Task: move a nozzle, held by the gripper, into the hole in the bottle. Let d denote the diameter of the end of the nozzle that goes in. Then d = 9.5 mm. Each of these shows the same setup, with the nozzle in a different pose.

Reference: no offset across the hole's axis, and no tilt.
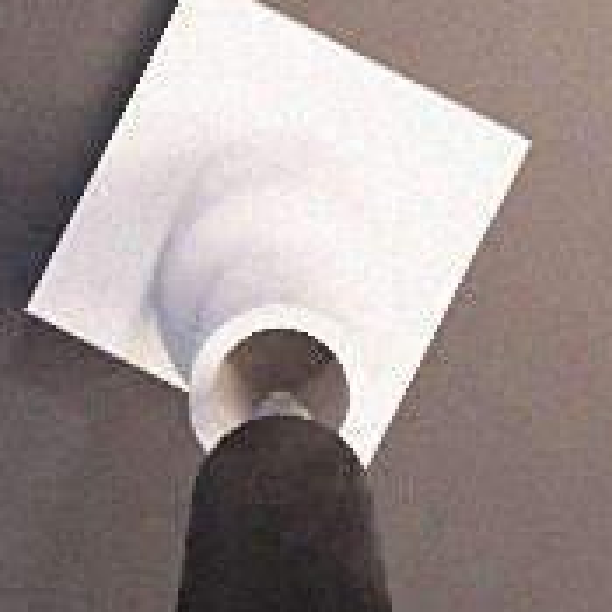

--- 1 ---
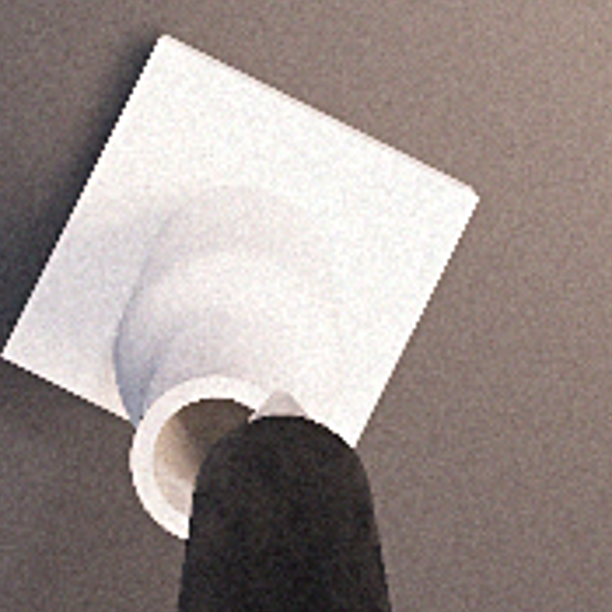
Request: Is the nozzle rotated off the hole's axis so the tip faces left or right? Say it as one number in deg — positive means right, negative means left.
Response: 0
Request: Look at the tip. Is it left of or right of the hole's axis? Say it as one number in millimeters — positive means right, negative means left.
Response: 5
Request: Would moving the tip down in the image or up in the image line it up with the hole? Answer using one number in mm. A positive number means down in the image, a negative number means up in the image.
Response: 8
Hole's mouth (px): (216, 460)
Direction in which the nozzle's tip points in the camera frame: [0.00, -0.02, 1.00]

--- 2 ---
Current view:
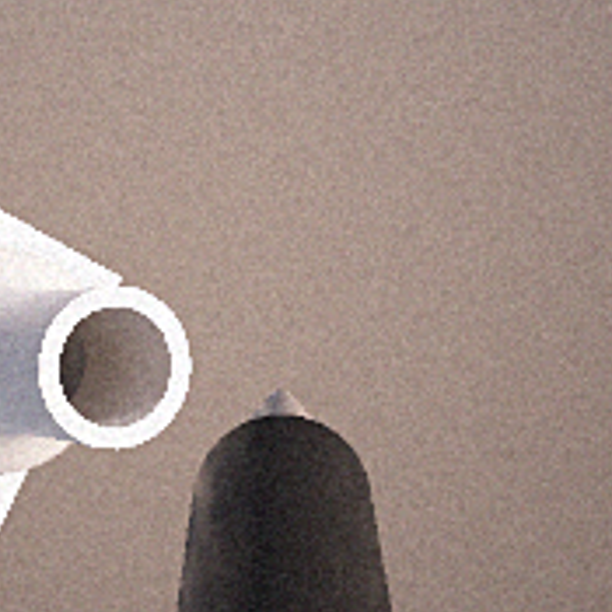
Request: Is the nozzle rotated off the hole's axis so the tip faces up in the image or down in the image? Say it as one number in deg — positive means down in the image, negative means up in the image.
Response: -13
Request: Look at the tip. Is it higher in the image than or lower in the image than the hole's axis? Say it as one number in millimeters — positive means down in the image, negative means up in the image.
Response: 2
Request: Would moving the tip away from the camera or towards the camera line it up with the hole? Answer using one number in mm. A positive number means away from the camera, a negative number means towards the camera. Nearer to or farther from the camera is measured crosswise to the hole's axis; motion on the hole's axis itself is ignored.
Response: -3
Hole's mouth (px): (116, 366)
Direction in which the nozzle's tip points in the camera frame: [0.00, -0.02, 1.00]

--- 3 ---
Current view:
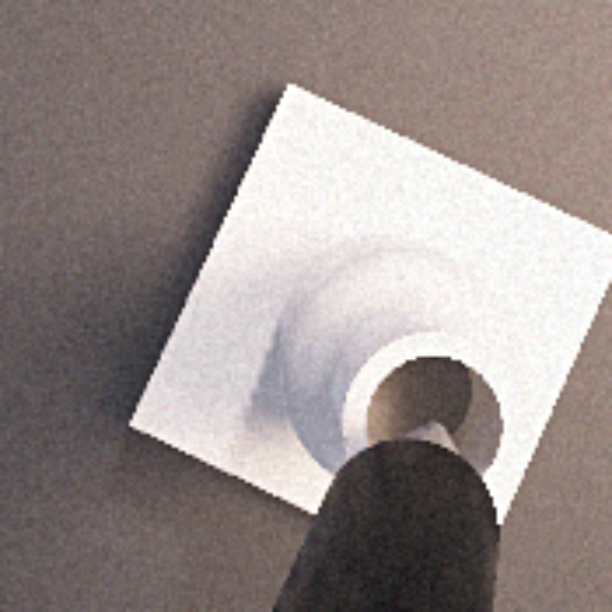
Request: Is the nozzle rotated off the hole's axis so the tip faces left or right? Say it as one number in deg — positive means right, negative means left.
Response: 8
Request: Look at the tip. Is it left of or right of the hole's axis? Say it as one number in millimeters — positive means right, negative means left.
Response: 0
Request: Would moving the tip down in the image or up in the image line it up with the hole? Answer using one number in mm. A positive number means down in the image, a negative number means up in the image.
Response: 0
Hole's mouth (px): (434, 425)
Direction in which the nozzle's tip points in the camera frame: [0.14, 0.01, 0.99]

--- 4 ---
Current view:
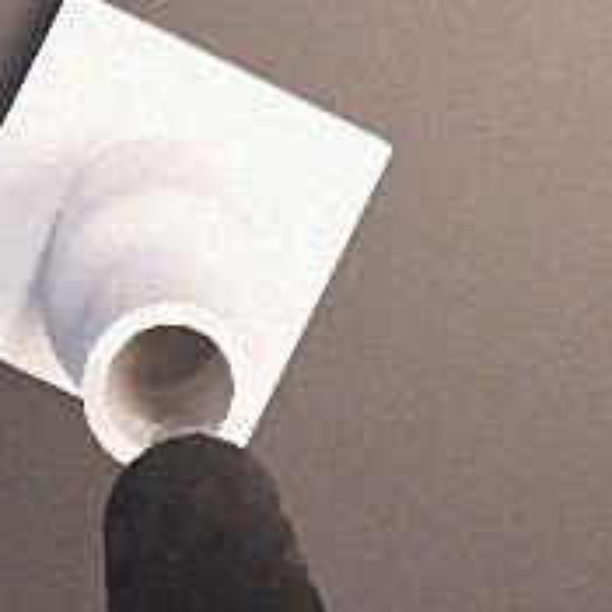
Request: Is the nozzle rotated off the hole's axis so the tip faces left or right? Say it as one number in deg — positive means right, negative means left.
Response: -1
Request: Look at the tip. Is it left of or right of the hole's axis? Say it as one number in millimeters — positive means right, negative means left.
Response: 0
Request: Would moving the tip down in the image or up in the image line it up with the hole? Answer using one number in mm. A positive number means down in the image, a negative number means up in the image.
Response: 0
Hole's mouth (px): (169, 388)
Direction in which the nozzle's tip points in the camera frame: [-0.10, 0.01, 0.99]

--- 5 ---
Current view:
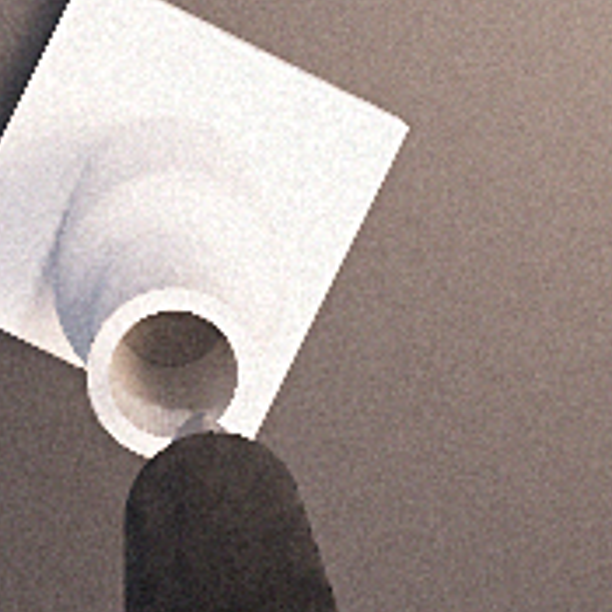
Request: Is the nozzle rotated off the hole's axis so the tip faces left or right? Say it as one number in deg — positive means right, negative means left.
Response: -1
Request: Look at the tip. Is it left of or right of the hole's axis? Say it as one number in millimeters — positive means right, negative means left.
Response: 2
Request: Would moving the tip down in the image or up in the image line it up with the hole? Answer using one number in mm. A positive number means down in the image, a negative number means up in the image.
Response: -1
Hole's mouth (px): (173, 374)
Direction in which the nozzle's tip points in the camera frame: [-0.08, 0.00, 1.00]

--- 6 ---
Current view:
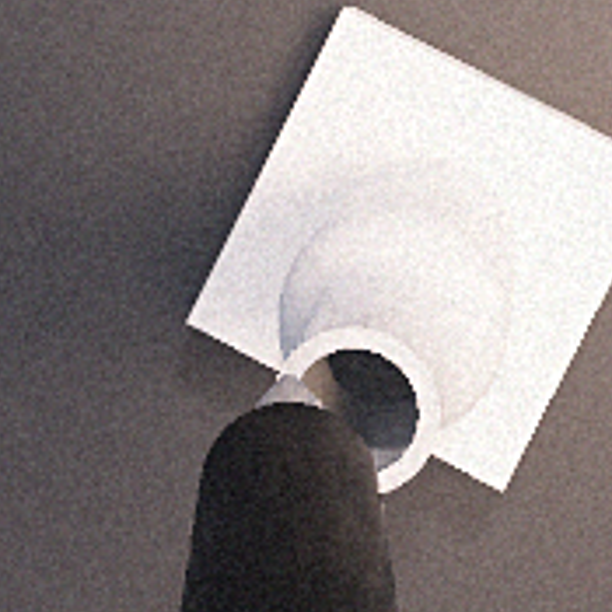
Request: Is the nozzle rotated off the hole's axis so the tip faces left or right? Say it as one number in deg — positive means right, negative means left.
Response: -8
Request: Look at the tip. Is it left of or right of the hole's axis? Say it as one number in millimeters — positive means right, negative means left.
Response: -3
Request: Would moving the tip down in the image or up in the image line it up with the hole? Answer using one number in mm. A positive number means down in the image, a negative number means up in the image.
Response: 5
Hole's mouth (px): (355, 411)
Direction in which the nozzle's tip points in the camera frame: [0.00, -0.04, 1.00]

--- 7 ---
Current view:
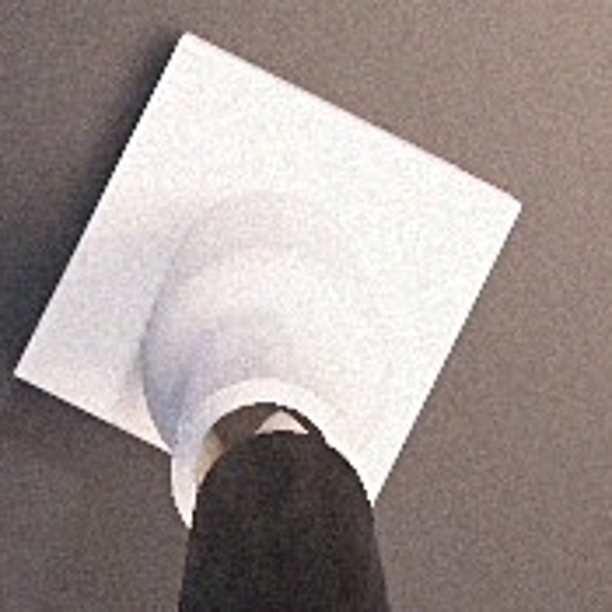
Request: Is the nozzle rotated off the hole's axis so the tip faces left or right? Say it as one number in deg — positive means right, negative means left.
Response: 0
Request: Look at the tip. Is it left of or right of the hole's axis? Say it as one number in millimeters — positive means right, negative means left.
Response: 1
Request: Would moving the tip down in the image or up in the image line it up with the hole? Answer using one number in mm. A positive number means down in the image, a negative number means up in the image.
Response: 4
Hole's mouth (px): (264, 472)
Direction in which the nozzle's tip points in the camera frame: [0.00, 0.00, 1.00]
